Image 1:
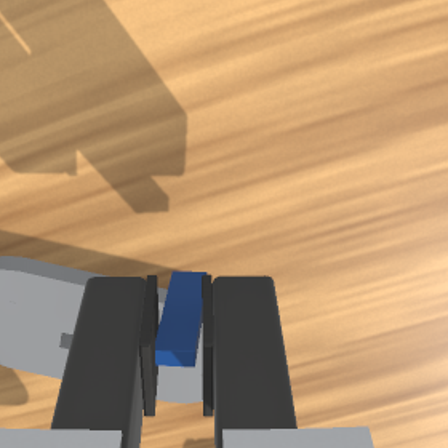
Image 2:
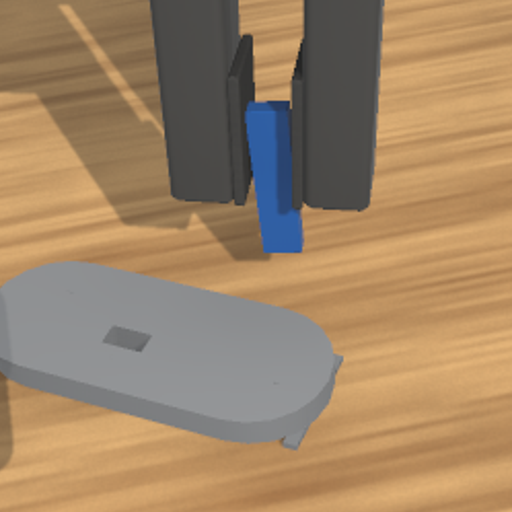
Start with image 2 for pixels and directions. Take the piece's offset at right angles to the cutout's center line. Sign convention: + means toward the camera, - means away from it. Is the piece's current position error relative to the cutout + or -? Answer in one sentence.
The error is -.
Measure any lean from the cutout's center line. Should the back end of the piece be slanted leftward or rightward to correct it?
It should be slanted rightward.
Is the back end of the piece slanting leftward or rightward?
It slants leftward.
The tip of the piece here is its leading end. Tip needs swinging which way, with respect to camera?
Away from the camera.
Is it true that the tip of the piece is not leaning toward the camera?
No
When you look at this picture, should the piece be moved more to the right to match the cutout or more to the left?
left
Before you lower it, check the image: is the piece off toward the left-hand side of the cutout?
No
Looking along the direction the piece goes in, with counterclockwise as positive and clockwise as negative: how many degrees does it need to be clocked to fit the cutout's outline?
-15.0°
